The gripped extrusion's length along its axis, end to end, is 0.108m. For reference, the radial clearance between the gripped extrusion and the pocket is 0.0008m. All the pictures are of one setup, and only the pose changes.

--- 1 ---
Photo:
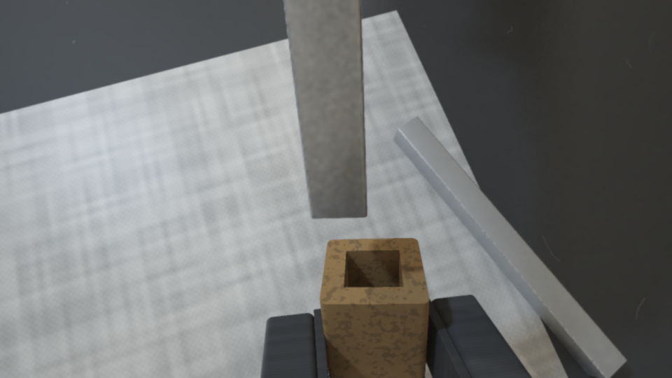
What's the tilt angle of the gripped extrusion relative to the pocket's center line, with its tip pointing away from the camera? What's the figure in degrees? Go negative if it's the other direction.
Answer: +3
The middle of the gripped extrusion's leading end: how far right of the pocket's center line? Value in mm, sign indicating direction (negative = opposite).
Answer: -5.7
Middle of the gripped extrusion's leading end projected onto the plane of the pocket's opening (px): [345, 275]

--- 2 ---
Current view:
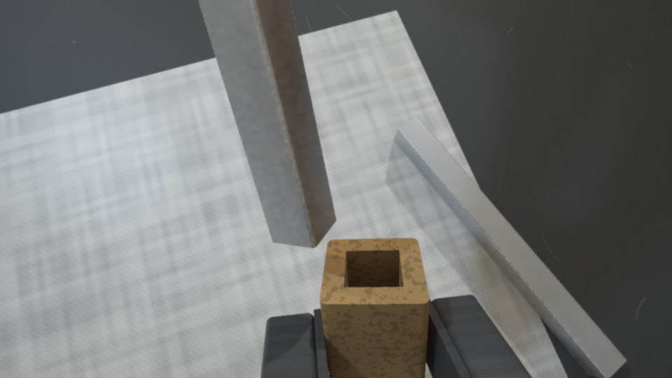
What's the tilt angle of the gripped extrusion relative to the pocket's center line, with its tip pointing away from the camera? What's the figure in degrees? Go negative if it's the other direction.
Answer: -1
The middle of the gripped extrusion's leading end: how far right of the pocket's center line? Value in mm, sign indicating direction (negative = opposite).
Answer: -13.2
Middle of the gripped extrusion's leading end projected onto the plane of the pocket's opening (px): [309, 268]

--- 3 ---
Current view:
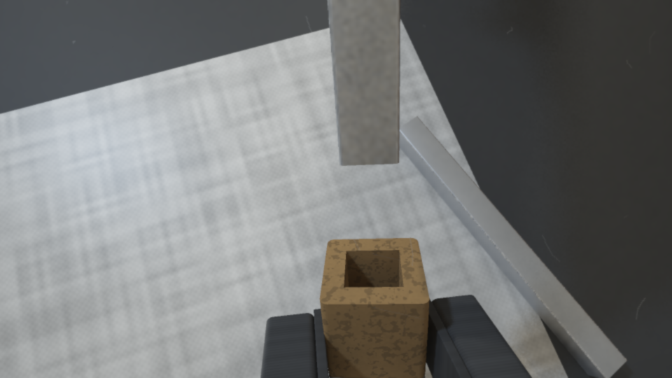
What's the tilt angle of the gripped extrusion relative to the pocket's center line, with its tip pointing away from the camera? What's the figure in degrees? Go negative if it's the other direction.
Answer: 0
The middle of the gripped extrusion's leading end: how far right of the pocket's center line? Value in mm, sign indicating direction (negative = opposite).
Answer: 0.0
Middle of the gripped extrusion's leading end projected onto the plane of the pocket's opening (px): [373, 267]
